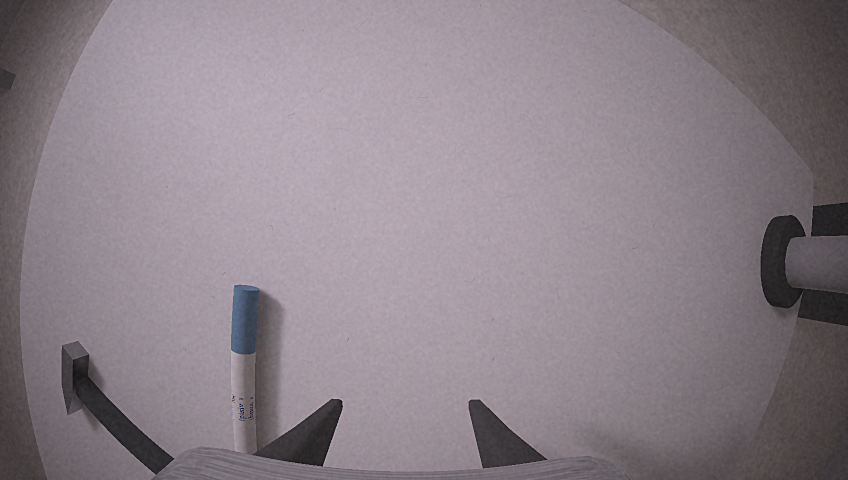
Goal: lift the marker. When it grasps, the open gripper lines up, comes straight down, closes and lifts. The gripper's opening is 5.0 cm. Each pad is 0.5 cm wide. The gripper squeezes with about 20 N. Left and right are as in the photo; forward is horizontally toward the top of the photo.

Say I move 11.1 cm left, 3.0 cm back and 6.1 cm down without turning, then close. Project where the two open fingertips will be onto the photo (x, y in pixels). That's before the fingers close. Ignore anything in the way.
[209, 382] and [272, 392]

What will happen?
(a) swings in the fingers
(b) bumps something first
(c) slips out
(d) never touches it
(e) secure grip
e
